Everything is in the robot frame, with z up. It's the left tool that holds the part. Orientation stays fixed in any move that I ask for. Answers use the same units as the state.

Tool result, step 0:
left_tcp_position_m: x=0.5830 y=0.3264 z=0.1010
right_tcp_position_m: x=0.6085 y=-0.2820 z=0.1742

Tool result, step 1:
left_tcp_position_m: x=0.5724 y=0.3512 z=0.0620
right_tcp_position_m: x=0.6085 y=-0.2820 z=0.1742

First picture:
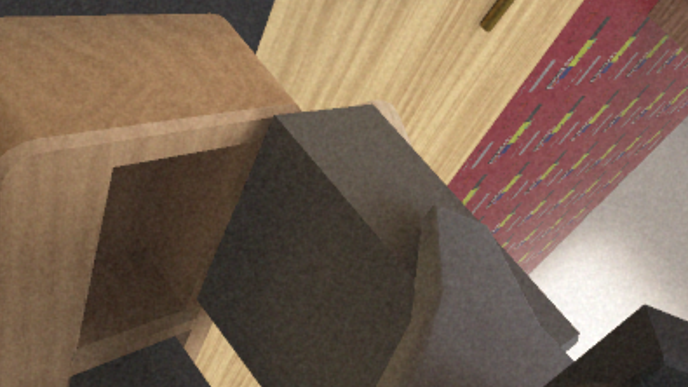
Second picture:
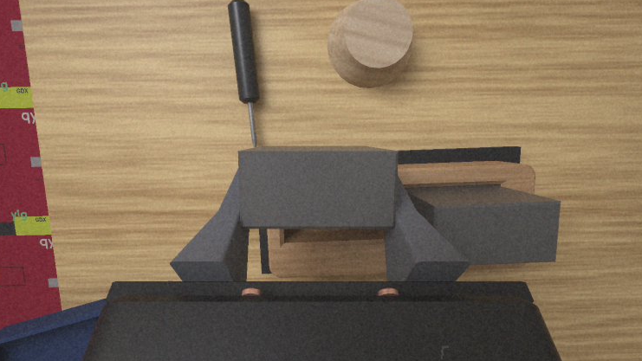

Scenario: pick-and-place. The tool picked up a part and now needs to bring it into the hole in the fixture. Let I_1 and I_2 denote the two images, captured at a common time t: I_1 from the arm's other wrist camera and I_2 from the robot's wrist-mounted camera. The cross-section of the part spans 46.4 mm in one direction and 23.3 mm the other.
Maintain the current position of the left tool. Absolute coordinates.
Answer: x=0.5724 y=0.3512 z=0.0620
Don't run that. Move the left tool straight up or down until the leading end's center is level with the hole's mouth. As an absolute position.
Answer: x=0.5724 y=0.3512 z=0.0615
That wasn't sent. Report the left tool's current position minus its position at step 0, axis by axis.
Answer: x=-0.0106 y=0.0248 z=-0.0390
